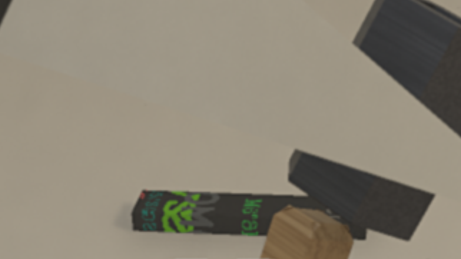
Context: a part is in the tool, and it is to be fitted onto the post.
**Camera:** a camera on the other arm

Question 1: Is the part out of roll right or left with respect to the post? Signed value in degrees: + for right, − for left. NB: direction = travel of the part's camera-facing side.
21

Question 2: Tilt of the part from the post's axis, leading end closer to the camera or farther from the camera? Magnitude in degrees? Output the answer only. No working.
Farther, 2 degrees

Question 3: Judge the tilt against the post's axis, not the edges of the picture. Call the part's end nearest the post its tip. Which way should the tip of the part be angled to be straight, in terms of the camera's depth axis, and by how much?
Toward the camera, 2°

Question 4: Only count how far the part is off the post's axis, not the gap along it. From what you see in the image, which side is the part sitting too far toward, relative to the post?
The right

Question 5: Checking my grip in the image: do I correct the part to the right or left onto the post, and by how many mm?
Left, 3.3 mm

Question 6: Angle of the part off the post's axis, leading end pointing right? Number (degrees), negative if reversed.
-10

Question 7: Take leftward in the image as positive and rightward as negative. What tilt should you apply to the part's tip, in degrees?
-10°

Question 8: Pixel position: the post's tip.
[318, 216]

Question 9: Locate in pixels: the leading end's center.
[346, 201]

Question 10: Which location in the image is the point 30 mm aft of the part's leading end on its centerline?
[443, 26]

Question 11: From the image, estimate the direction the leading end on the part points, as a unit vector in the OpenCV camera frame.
[-0.46, 0.86, 0.22]

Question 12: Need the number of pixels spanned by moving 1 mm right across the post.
6.6

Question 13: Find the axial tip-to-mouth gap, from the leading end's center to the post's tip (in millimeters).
3.5 mm

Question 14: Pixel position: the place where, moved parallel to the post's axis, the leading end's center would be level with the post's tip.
[339, 222]
